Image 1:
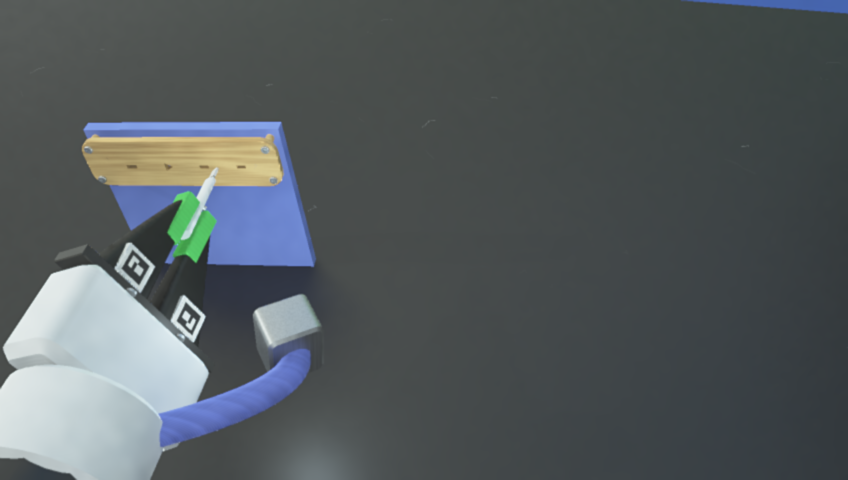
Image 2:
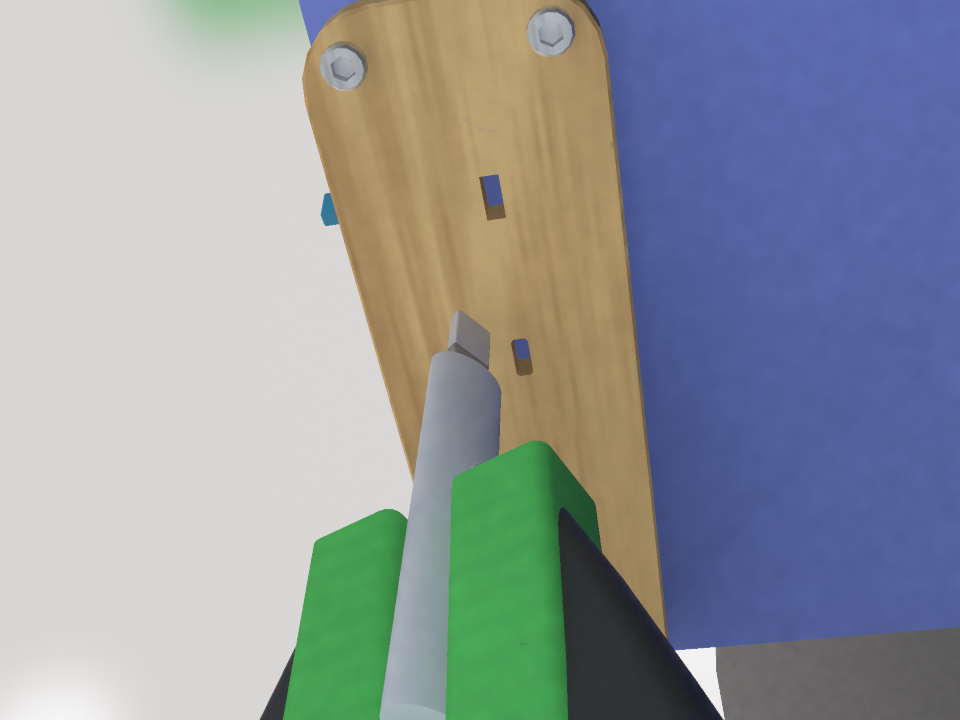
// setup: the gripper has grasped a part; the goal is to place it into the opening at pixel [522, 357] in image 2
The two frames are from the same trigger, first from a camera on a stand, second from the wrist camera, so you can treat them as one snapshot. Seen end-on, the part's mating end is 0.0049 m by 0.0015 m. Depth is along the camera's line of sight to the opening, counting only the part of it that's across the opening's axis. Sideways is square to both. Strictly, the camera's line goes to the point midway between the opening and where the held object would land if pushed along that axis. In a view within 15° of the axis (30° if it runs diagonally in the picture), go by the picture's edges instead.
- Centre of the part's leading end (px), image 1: (215, 169)
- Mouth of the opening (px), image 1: (204, 167)
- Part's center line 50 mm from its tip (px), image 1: (186, 231)
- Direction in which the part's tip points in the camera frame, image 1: [0.11, -0.69, 0.71]
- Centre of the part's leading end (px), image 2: (471, 324)
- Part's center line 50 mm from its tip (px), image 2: (437, 699)
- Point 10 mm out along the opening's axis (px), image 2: (521, 405)
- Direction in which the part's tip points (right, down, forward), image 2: [0.04, -0.56, 0.83]
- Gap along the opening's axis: 7.9 mm
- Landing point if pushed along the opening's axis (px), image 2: (474, 290)
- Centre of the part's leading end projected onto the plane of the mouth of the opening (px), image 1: (219, 161)
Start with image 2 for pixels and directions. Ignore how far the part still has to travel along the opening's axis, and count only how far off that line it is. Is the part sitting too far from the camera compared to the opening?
No
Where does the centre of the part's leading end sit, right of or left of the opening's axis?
Left
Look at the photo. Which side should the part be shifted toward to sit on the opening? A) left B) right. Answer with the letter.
B
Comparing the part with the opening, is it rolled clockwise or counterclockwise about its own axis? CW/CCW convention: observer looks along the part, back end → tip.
Counterclockwise
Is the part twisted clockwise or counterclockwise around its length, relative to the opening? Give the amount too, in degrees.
Counterclockwise, 39 degrees
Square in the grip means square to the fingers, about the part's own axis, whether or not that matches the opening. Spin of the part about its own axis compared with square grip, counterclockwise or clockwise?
Counterclockwise
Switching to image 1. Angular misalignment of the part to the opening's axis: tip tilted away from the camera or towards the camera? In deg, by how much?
0 degrees
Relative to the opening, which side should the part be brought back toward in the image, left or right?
Left
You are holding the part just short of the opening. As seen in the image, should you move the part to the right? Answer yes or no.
No
